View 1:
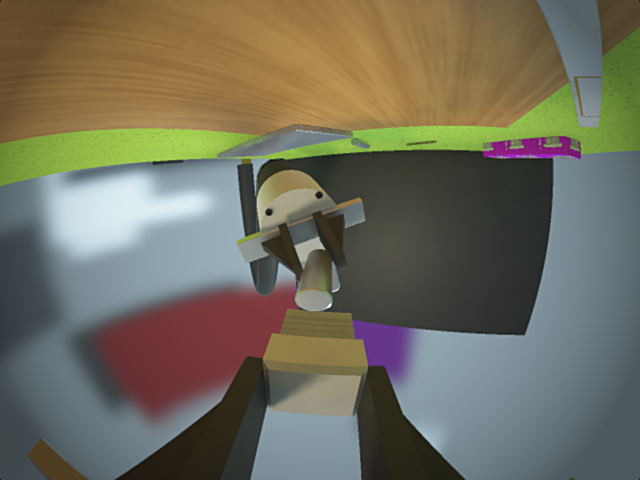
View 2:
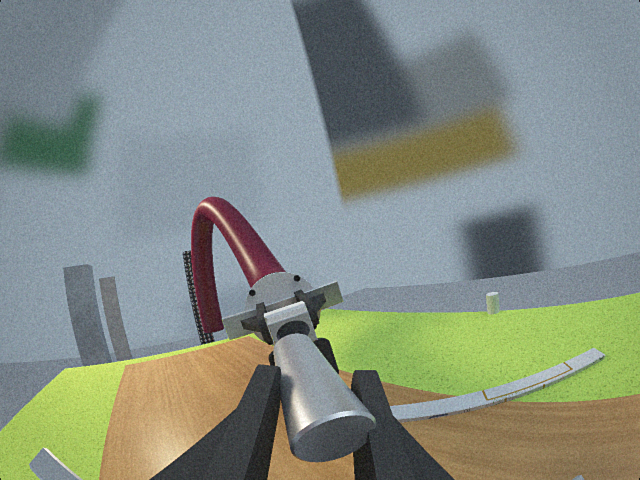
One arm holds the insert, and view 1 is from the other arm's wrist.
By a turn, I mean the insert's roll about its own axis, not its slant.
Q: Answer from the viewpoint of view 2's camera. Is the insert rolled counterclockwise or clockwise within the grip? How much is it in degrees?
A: counterclockwise, 20 deg
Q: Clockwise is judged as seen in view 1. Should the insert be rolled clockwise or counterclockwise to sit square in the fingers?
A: counterclockwise
